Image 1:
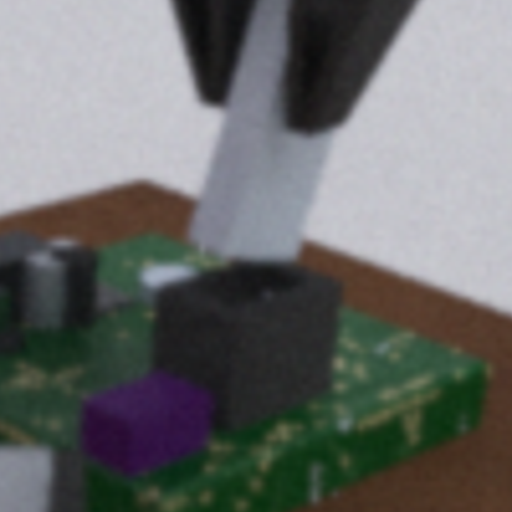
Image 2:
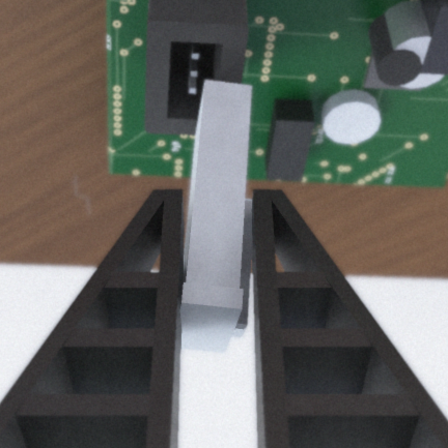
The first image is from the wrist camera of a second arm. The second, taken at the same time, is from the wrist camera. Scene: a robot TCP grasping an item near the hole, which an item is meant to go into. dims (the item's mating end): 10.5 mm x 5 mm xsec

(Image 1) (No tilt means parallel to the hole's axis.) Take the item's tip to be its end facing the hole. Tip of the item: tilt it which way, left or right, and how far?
11° to the right

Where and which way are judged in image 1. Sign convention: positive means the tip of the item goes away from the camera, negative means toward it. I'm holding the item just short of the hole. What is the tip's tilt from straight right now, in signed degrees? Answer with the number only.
-8

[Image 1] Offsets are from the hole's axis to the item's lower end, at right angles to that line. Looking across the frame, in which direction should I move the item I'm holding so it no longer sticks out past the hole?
To the right.

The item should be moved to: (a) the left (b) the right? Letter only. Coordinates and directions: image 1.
b

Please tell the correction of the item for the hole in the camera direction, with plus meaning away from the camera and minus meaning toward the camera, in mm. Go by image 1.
-4 mm
